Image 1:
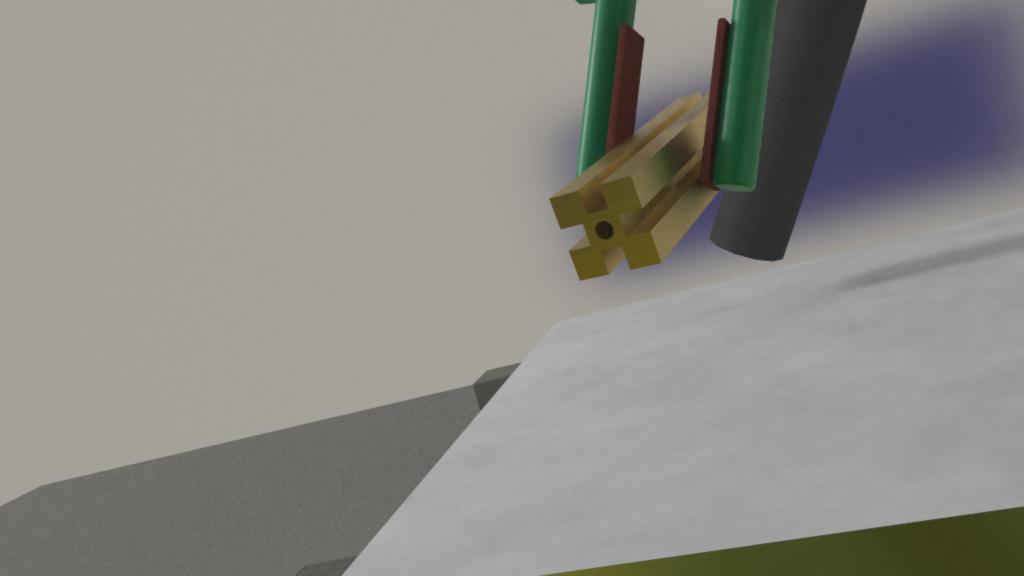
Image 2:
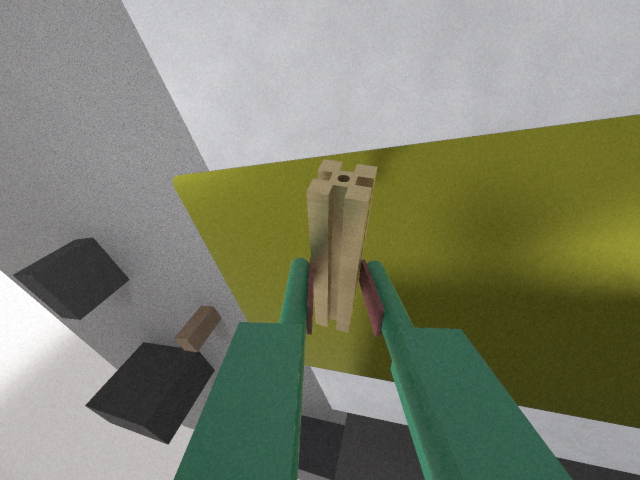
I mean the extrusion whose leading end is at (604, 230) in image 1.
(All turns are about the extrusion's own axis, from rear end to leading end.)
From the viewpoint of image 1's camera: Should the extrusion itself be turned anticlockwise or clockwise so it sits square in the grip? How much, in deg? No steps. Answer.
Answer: Clockwise, 16°

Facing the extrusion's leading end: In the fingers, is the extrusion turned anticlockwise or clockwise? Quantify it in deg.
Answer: Anticlockwise, 16°

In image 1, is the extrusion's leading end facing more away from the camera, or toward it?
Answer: Toward
